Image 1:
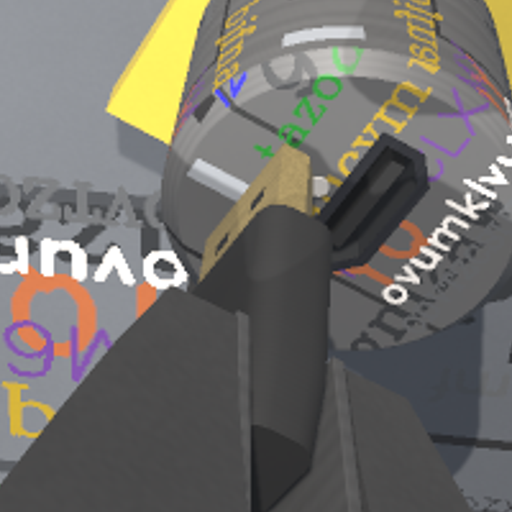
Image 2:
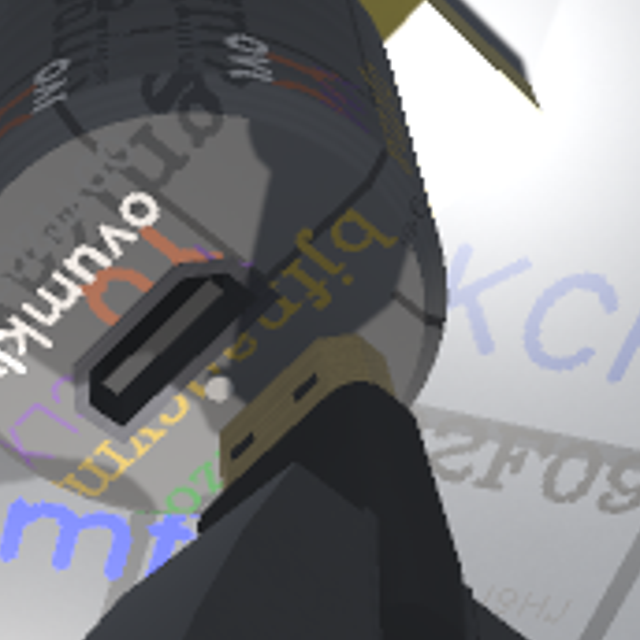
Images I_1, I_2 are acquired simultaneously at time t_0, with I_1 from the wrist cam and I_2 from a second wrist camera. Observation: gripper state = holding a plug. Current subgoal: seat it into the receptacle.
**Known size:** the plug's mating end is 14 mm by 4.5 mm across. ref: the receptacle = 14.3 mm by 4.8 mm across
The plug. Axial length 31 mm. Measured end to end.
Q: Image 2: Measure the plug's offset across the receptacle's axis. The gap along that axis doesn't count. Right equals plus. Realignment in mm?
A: -8.5 mm

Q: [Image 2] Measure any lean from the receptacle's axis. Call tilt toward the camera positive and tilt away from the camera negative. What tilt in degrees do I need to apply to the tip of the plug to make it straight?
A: +3°

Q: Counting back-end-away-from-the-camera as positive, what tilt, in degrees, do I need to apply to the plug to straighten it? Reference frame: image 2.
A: 3 degrees

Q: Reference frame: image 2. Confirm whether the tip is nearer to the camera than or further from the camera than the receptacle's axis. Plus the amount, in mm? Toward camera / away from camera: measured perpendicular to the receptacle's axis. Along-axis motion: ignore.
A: 4.3 mm further

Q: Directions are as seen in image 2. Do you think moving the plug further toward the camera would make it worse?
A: No

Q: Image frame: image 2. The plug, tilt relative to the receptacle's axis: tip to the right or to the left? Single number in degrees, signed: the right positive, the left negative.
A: -2
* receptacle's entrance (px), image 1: [365, 210]
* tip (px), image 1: [265, 202]
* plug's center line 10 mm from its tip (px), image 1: [255, 279]
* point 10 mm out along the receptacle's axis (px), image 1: [367, 281]
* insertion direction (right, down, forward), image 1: [0.08, -0.45, 0.89]
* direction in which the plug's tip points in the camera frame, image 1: [0.10, -0.50, 0.86]
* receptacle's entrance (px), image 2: [162, 344]
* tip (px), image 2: [290, 401]
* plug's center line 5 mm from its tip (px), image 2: [298, 441]
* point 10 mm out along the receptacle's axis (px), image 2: [165, 431]
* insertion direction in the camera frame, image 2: [-0.09, -0.68, 0.73]
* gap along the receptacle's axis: 1.9 mm
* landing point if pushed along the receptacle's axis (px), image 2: [288, 386]
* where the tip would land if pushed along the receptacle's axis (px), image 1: [266, 190]

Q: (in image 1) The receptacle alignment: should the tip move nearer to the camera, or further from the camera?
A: further

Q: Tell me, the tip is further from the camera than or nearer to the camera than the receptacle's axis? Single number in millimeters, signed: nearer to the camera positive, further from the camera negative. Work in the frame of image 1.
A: 1.8

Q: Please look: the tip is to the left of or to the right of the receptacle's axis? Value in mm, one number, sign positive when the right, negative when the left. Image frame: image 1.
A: -9.4

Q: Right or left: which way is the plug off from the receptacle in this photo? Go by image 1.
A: It's off to the left.
